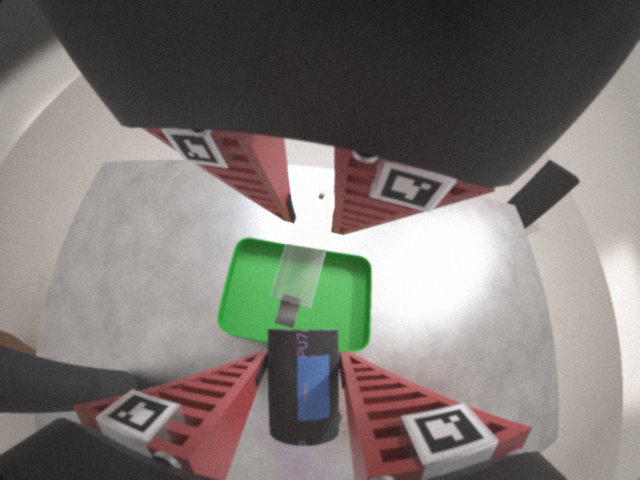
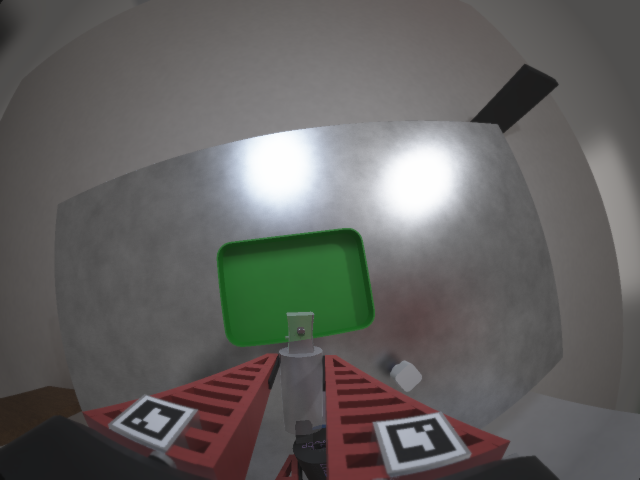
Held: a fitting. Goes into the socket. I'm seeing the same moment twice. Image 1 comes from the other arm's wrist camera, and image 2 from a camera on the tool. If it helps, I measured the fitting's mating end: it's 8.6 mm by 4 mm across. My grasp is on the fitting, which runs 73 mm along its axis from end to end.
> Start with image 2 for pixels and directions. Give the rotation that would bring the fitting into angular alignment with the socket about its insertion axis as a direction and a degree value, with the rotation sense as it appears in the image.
clockwise 13 deg

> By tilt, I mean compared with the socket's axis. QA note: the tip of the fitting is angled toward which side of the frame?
Left

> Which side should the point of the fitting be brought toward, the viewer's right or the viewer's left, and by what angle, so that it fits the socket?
The viewer's right, 14°

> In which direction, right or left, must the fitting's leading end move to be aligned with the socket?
Right

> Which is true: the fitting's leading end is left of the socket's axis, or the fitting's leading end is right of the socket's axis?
Left

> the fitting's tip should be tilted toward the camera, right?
yes

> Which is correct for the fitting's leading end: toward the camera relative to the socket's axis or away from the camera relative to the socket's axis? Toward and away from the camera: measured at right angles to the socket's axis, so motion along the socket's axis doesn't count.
Away

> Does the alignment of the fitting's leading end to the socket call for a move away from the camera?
No
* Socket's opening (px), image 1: (300, 330)
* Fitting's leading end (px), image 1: (283, 325)
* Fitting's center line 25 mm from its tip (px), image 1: (298, 272)
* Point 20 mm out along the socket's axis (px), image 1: (300, 284)
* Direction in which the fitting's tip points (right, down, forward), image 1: [-0.25, 0.91, -0.32]
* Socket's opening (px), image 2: (319, 445)
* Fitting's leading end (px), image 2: (304, 440)
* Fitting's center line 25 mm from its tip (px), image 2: (302, 406)
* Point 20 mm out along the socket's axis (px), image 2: (307, 419)
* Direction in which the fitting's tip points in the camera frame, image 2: [0.00, 1.00, -0.03]
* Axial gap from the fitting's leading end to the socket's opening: 2 mm
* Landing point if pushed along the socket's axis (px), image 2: (305, 442)
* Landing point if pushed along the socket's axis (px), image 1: (283, 329)
